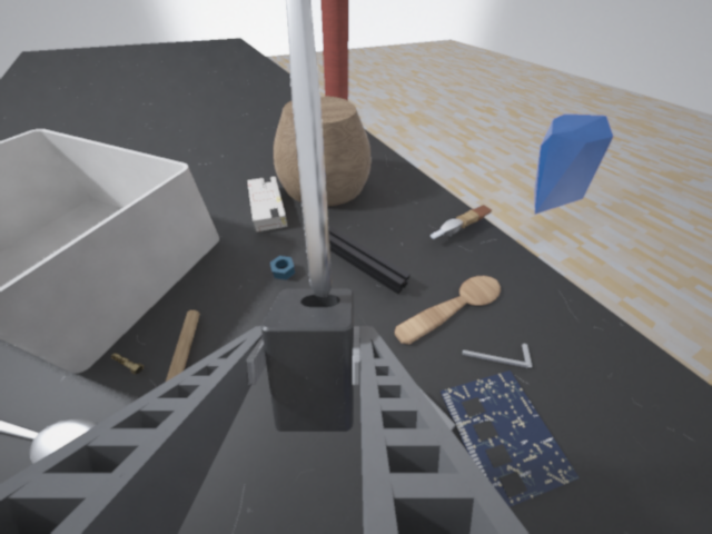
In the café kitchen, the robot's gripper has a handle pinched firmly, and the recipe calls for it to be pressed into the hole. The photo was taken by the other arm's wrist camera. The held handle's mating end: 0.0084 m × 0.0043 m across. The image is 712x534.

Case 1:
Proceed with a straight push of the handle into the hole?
Not yet. Turn the handle 25° anticlockwise, as seen from its back end. Then slide it straight in.
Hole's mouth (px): (320, 300)
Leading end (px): (321, 295)
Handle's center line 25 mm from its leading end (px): (316, 227)
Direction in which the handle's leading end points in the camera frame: [0.02, 0.92, 0.38]
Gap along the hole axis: 1.9 mm
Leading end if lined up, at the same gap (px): (320, 295)
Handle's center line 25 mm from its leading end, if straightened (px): (318, 226)
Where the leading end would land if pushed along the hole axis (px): (321, 299)
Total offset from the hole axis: 0.7 mm
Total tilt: 2°
